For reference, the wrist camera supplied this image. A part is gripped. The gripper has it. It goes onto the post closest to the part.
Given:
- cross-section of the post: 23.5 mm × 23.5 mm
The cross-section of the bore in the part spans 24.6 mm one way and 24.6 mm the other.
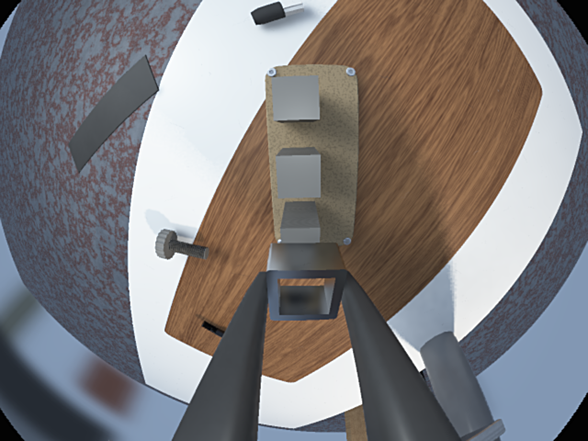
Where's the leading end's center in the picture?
[303, 269]
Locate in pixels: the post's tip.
[300, 245]
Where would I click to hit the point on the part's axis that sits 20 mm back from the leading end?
[305, 296]
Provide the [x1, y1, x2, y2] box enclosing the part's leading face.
[269, 242, 338, 291]
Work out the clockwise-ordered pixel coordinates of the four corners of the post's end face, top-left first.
[280, 228], [320, 227], [319, 260], [282, 261]
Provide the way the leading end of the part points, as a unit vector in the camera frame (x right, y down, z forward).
[0.00, -0.44, 0.90]
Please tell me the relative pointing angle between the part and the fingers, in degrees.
0 degrees
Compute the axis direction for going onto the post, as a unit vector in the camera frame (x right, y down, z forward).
[0.05, -0.41, 0.91]
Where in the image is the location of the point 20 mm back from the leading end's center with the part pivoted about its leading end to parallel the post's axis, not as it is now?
[303, 295]
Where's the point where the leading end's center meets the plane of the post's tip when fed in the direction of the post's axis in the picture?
[302, 249]
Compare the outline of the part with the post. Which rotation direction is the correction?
Counterclockwise
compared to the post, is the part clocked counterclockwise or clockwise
clockwise
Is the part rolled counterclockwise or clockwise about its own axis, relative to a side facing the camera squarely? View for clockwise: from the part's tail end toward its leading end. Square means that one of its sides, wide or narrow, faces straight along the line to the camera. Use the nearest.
Clockwise
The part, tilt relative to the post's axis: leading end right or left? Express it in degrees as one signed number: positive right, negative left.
-3
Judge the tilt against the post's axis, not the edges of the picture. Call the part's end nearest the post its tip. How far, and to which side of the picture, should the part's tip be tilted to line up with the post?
3° to the right
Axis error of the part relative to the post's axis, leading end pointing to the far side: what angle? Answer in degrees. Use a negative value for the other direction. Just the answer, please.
-2
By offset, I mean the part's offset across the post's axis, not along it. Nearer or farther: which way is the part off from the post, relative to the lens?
Farther
